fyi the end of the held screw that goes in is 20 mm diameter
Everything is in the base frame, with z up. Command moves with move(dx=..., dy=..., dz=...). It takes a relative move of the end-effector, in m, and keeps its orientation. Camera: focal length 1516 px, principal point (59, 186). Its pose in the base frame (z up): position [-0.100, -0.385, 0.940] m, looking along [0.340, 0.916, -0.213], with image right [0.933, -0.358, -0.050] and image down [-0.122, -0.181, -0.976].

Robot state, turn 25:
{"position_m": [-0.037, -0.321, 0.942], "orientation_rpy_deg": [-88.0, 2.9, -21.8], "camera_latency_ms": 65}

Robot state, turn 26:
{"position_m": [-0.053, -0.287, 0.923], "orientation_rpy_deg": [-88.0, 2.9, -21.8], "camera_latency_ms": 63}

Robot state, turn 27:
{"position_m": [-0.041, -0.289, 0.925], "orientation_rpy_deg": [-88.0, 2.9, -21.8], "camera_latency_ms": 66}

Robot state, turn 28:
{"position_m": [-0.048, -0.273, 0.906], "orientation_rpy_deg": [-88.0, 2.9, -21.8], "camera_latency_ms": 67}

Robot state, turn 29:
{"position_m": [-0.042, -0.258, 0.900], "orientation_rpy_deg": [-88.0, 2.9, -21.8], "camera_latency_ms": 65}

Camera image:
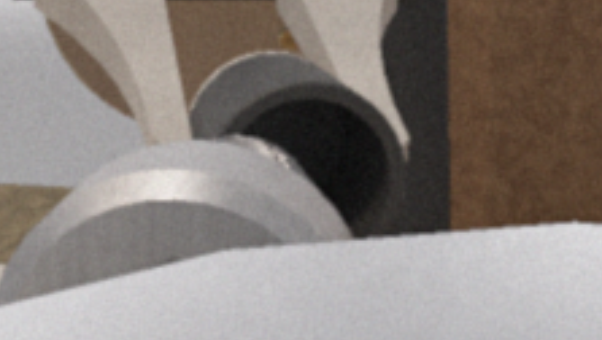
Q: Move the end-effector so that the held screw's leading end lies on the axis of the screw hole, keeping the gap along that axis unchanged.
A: move(dx=0.010, dy=-0.004, dz=0.001)

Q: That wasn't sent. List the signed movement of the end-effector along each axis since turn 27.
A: [-0.001, 0.031, -0.025]
